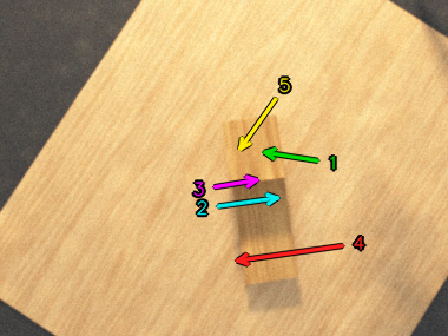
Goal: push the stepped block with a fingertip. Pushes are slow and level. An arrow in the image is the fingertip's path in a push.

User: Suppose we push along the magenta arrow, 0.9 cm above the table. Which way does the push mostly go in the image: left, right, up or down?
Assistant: right

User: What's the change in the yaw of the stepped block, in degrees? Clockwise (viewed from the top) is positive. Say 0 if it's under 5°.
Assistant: 0
